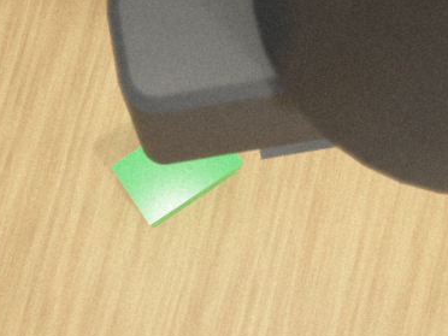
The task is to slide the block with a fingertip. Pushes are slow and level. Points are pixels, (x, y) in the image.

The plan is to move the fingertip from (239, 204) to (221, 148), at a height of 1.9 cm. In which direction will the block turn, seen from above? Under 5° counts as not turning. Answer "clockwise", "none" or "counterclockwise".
counterclockwise

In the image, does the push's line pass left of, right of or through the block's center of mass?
Right of it

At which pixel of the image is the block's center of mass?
(177, 169)

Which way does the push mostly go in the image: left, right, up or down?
up
